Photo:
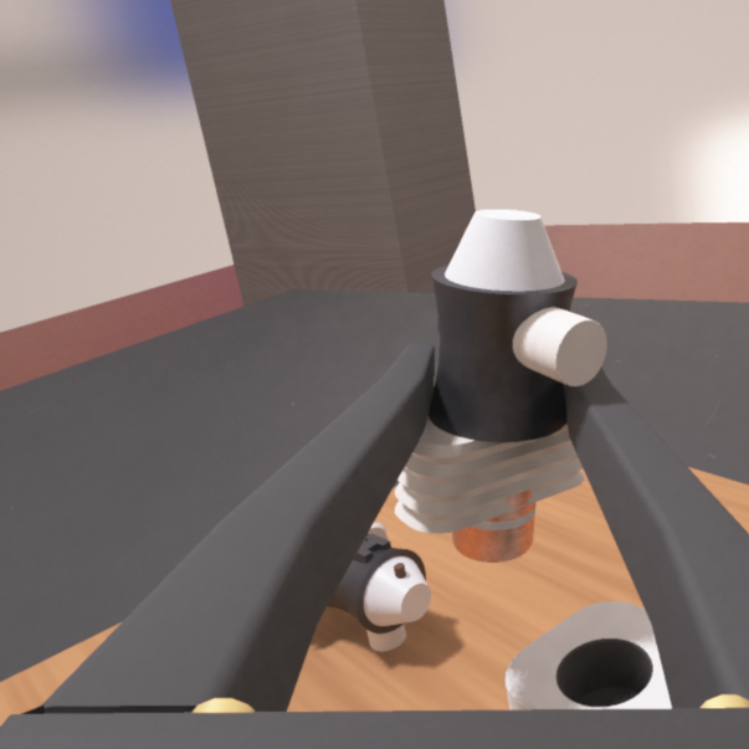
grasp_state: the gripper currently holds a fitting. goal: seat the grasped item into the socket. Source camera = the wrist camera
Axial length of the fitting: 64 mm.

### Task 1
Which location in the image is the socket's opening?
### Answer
[604, 670]
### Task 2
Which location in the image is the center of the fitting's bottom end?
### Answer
[492, 541]
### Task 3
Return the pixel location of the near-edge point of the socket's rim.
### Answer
[612, 704]
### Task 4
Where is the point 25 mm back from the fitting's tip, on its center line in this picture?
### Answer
[498, 421]
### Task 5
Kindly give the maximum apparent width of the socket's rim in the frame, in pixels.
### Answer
93
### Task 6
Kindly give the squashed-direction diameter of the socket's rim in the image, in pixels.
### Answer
65
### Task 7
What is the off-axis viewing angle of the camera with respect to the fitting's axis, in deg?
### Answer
59
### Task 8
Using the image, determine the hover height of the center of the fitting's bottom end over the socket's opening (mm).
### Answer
15.9
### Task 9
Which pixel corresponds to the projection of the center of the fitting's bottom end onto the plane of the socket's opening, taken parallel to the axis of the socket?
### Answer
[504, 610]
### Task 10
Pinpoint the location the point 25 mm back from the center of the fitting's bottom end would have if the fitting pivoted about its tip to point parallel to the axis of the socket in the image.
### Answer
[473, 423]
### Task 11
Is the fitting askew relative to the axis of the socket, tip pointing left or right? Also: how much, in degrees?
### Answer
11° left
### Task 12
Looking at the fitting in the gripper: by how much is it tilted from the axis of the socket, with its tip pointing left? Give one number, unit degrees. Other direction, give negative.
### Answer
11
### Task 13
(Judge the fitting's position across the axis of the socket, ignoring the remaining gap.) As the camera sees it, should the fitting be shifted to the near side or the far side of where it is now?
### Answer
the near side
